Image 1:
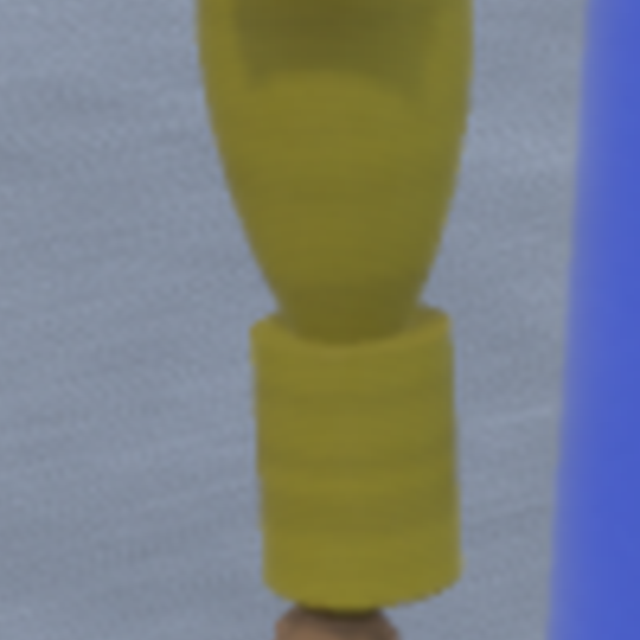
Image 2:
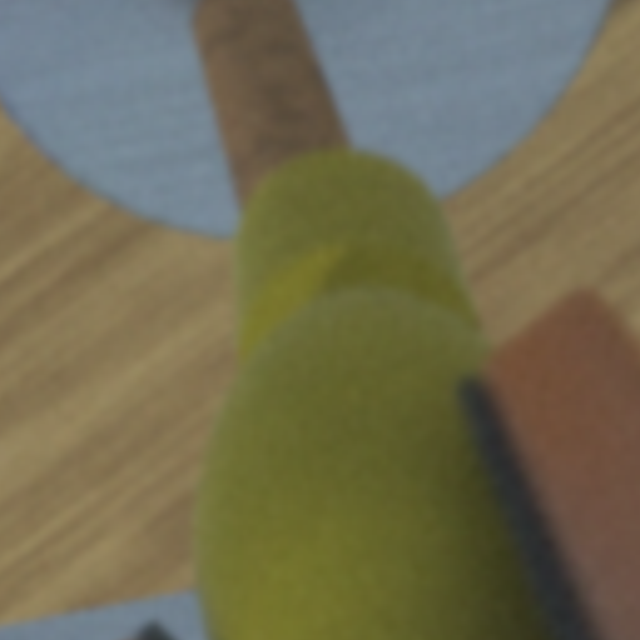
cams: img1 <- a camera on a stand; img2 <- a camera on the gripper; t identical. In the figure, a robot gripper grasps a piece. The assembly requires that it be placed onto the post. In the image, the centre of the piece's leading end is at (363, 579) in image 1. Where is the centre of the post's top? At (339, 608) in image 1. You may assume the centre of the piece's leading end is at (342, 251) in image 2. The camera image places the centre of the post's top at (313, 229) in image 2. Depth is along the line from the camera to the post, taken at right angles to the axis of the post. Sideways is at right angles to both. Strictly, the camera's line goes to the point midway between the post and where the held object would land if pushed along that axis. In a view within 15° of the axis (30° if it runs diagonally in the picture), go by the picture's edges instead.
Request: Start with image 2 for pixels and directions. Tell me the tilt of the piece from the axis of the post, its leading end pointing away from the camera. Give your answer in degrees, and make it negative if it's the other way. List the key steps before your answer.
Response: If it were straight, the piece would be seen about 27° from end-on
It's seen about 20° from end-on
Its tail end leans 27 - 20 = 7° closer to the camera, so its leading end points farther from the camera
Final answer: 7
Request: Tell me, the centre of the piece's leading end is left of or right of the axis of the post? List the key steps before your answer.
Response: Leading end at (342, 251), post at (313, 229)
Gap along the axis ≈ 1.9 mm
Pushed straight on, it lands at (337, 237)
Its miss has a component of 20.1 px right
Scale that way ≈ 16.79 px/mm
Offset = 20.1 / 16.79 = 1.2 mm
Final answer: Right
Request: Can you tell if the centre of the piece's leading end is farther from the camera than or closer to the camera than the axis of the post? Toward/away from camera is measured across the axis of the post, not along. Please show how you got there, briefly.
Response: Image 2: leading end at (342, 251), post at (313, 229)
Image 1: leading end at (363, 579), post at (339, 608)
Let g be the gap along the axis, d the offset away from image 2's camera, and s the offset to the right in image 2
s ≈ 1.2 mm
In image 2 it looks 1.7 mm out along the axis: 0.44 g + 0.9 d - 0.01 s = 1.7
In image 1 it looks 2.0 mm out along the axis: 0.95 g - 0.13 d + 0.3 s = 2.0
Solving: g = 1.9 mm, d = 1.0 mm
Final answer: Farther
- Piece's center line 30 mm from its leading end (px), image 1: (340, 125)
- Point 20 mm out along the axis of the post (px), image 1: (365, 309)
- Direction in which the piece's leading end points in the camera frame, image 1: [0.06, 0.93, 0.37]
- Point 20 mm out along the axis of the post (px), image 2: (366, 391)
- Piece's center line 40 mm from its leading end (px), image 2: (397, 568)
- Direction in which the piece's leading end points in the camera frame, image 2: [0.11, -0.26, 0.96]
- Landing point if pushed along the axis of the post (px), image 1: (360, 606)
